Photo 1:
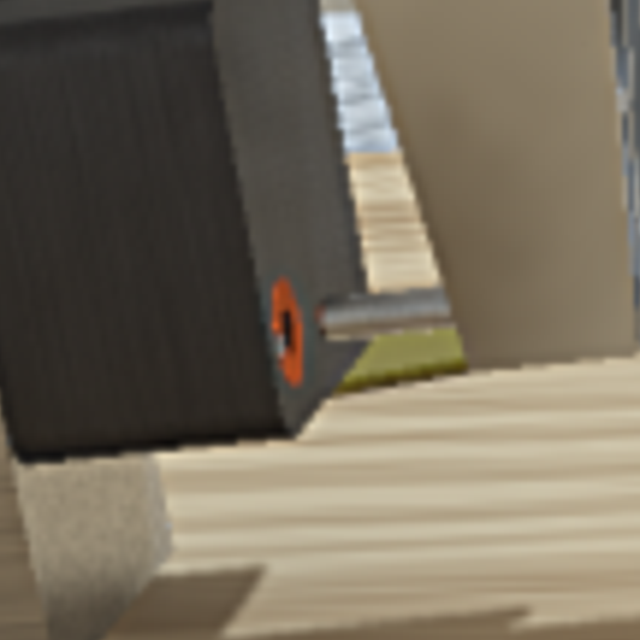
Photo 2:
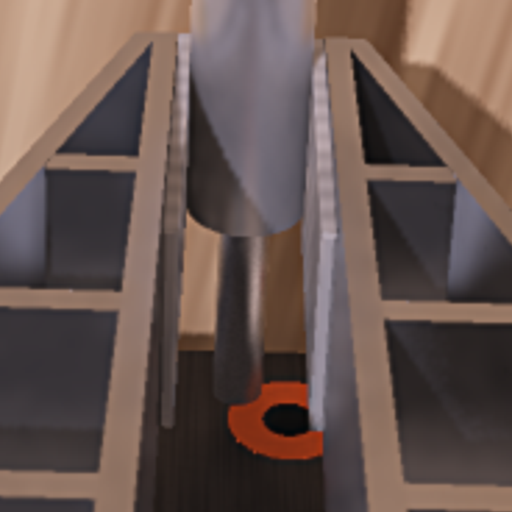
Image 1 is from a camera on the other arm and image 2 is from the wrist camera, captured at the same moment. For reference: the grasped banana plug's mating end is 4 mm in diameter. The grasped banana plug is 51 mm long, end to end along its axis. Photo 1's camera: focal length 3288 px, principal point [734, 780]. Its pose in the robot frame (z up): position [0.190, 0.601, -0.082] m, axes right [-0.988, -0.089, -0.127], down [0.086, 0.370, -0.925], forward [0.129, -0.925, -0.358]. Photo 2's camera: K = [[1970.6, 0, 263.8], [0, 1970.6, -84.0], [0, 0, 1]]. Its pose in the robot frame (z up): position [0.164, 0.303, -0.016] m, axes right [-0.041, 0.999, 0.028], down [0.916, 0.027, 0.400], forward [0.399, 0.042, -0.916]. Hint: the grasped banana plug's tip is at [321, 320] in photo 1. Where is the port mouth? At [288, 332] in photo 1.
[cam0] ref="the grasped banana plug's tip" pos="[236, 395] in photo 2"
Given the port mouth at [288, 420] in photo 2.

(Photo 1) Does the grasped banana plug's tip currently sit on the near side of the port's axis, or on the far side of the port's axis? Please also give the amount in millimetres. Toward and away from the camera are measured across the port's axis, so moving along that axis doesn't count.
far side, 4.2 mm
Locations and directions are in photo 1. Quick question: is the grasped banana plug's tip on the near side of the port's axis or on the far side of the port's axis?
far side
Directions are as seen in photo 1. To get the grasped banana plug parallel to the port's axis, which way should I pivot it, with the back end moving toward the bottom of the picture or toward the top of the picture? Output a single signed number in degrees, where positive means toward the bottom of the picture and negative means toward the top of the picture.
0.0
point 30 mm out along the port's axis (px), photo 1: [612, 298]
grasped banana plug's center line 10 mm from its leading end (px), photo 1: [427, 308]
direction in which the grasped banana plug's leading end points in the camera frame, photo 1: [-0.99, 0.09, 0.13]
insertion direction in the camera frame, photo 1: [-0.99, 0.09, 0.13]
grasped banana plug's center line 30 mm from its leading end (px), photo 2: [251, 66]
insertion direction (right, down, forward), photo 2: [-0.04, 0.92, 0.40]
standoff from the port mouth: 2.2 mm
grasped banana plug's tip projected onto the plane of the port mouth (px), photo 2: [235, 418]
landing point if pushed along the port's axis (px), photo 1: [298, 322]
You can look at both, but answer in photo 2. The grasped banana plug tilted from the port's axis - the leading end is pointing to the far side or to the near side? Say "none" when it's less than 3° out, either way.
none
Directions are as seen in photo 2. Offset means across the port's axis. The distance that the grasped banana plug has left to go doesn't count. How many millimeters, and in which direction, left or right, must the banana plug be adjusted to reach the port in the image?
4.3 mm, right
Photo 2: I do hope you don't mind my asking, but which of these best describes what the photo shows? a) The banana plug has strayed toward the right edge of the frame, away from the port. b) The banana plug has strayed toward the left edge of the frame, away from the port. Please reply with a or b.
b
